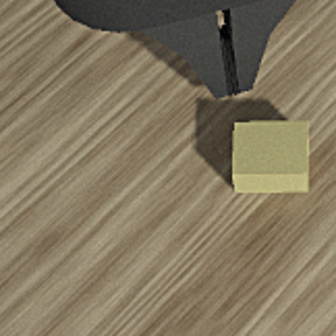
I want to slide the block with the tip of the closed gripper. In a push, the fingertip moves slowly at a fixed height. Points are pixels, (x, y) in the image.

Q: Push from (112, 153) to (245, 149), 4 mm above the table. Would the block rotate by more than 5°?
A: Yes.
